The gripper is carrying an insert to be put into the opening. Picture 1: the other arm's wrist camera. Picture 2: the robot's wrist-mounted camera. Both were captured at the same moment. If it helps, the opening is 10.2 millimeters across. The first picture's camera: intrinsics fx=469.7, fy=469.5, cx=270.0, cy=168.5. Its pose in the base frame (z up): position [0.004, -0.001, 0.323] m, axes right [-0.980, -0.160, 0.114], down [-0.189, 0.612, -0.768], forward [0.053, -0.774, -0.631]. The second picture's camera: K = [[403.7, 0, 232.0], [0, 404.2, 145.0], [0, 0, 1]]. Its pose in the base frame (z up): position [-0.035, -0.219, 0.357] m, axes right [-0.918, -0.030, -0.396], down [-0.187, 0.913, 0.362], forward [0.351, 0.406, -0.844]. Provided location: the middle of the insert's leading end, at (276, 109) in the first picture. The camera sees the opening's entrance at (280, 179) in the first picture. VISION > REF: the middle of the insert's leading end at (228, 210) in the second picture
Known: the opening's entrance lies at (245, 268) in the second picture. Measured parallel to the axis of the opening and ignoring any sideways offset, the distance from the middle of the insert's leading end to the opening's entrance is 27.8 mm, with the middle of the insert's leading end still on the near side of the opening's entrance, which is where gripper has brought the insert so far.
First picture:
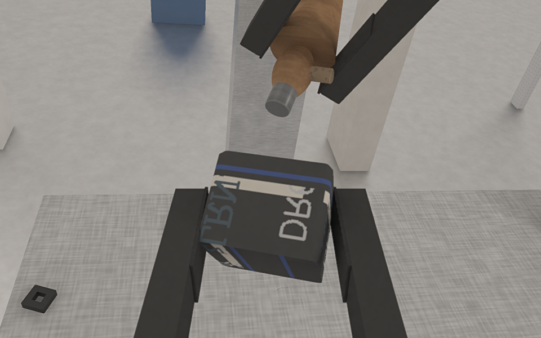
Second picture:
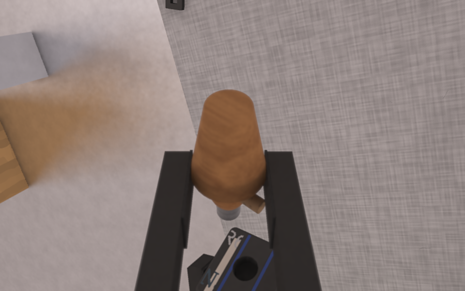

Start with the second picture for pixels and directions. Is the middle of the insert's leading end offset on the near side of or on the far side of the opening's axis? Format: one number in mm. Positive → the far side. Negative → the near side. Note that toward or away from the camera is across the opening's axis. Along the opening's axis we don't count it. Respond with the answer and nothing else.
11.6

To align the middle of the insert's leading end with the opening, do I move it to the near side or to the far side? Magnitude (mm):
Near side, 11.6 mm
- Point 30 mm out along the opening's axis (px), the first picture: (298, 91)
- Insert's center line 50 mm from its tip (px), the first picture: (322, 5)
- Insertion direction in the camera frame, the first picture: [-0.20, 0.91, -0.35]
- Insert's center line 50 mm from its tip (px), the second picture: (228, 119)
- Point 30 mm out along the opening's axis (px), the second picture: (232, 236)
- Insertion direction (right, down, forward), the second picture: [0.17, 0.61, 0.77]
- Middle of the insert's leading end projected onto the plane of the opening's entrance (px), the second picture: (240, 242)
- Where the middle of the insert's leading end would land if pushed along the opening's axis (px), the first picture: (260, 186)

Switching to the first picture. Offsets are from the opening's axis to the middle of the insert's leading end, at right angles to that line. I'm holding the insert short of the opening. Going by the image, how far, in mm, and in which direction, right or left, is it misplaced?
5.5 mm, left

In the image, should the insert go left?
No
